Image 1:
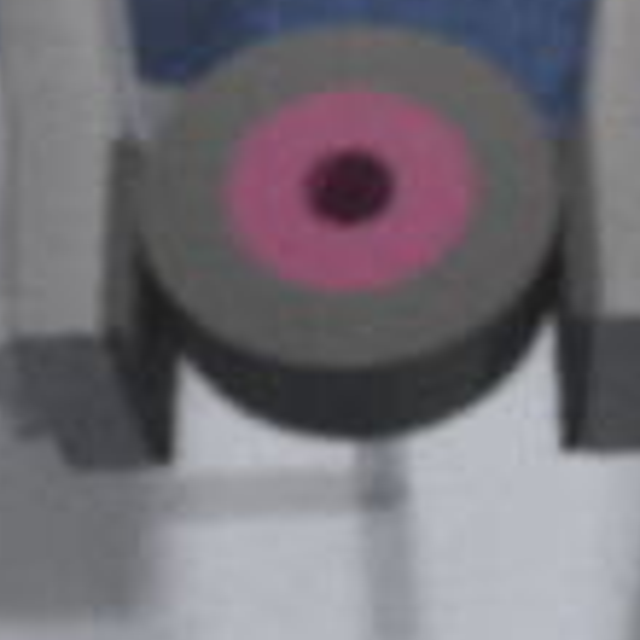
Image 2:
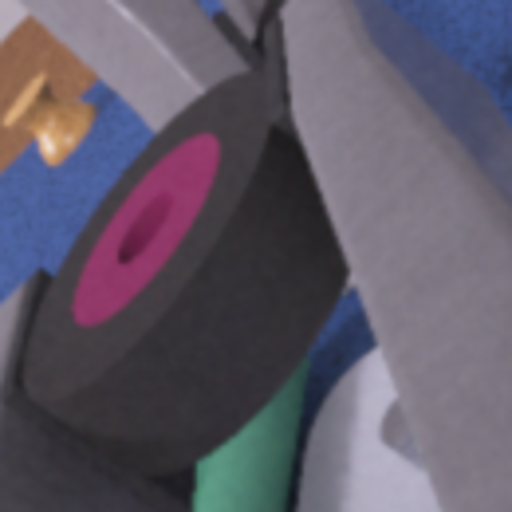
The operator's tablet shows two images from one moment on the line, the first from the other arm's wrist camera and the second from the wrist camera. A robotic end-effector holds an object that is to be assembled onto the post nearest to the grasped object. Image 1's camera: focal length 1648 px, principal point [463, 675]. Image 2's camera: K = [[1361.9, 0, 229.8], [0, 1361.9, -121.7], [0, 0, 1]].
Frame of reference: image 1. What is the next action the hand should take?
It's lined up and straight, so guide it straight on.
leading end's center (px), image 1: [360, 277]
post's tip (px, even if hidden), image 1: [375, 402]
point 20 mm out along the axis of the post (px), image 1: [362, 289]
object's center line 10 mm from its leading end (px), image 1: [351, 209]
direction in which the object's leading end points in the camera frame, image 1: [0.02, 0.39, 0.92]
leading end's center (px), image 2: [245, 302]
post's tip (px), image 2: [400, 417]
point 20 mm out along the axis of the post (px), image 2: [254, 307]
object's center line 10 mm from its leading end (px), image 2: [169, 244]
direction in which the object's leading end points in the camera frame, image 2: [0.75, 0.63, 0.20]
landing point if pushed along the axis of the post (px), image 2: [401, 419]
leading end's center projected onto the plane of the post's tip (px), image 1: [374, 398]
